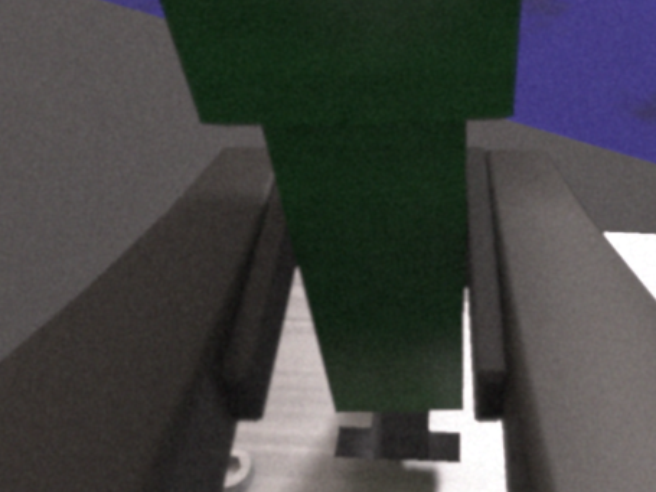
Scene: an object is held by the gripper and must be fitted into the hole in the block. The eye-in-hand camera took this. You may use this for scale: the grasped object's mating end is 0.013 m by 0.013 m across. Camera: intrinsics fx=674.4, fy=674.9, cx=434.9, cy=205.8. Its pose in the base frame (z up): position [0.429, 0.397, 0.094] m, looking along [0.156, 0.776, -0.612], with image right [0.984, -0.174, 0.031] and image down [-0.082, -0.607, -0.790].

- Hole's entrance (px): (402, 406)
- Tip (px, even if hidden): (402, 358)
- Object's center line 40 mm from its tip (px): (365, 22)
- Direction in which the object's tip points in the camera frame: [0.03, 0.71, 0.70]
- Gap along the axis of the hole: 6 mm
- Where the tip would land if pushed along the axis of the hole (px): (401, 395)

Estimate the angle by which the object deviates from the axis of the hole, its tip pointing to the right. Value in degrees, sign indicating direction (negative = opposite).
3

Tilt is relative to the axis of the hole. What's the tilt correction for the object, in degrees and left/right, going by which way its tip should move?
3° left

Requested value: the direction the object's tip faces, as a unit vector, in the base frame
[0.08, 0.11, -0.99]

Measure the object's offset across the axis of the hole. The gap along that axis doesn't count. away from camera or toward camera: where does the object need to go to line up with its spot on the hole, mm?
toward camera, 2 mm

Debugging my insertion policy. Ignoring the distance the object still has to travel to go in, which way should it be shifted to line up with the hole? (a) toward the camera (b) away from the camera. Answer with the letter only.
a

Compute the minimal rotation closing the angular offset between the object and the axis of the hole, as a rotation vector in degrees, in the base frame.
[-6, 4, 0]

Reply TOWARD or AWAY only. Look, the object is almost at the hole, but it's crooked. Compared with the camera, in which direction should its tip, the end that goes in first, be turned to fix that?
TOWARD

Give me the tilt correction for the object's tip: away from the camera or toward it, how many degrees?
Toward the camera, 7°

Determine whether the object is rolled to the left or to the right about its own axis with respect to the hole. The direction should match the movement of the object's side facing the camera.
Right

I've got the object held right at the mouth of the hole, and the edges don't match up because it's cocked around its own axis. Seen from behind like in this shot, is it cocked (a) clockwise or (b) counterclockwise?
b

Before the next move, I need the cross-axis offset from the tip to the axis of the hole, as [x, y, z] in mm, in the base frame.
[-0.2, -1.5, 0.0]
